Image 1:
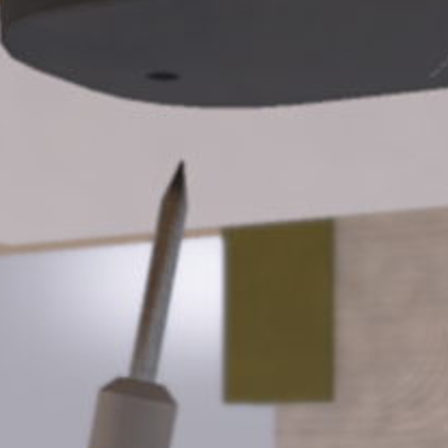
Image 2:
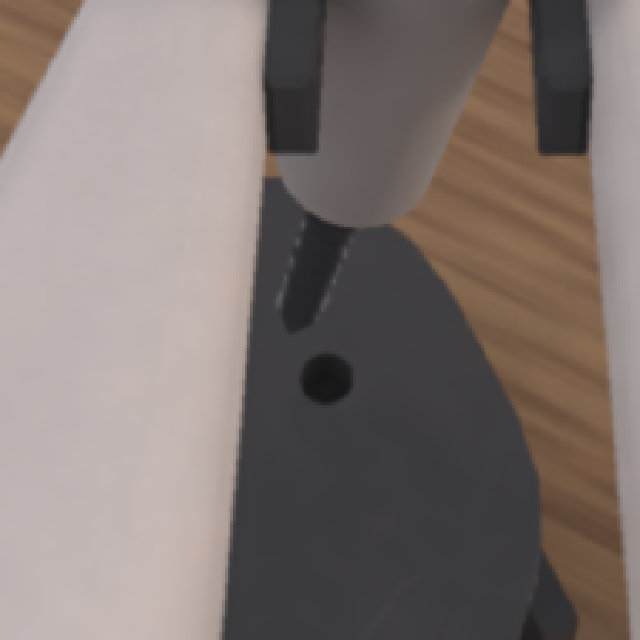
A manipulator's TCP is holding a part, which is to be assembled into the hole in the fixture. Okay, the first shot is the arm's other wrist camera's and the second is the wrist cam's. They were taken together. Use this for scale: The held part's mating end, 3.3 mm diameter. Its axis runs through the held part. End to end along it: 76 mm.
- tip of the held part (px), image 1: [182, 160]
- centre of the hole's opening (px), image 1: [163, 76]
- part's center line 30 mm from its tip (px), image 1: [134, 418]
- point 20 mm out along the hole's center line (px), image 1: [164, 253]
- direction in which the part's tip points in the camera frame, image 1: [0.19, -0.98, -0.10]
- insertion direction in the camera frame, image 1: [0.00, -1.00, -0.08]
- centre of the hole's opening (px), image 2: [326, 378]
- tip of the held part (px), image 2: [291, 331]
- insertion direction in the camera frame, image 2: [0.00, 0.48, 0.88]
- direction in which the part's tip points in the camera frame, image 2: [-0.20, 0.49, 0.85]
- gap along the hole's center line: 9.4 mm
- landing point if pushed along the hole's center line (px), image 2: [298, 377]
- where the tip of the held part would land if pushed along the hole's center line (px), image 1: [181, 76]
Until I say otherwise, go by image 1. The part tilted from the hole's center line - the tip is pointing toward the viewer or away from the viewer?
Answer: toward
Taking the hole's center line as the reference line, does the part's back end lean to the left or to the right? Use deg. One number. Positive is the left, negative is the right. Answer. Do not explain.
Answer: 11
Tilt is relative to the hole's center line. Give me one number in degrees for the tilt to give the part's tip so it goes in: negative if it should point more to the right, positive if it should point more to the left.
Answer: +11°
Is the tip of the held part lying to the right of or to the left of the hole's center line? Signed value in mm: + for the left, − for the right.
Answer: -2.1
